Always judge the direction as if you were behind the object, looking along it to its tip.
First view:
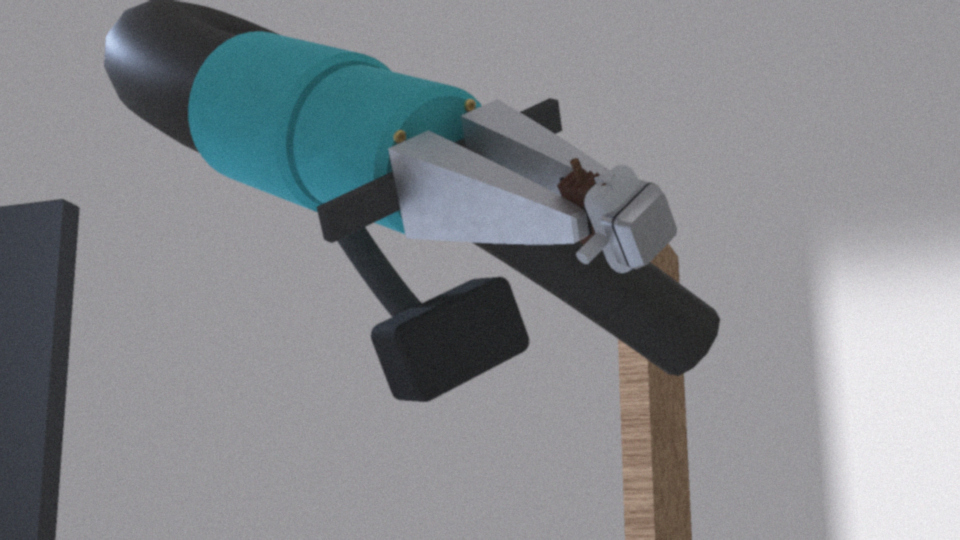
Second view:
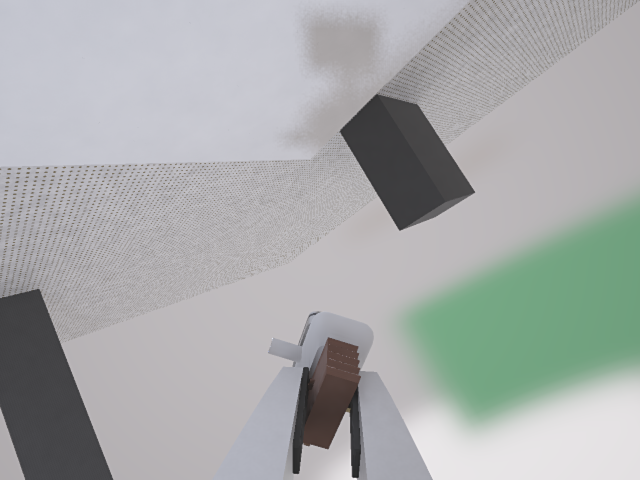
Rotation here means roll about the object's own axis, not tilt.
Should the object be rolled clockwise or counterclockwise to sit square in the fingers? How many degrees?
counterclockwise, 16.5°

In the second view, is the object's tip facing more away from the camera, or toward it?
away

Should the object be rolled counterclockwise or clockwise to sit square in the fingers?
counterclockwise
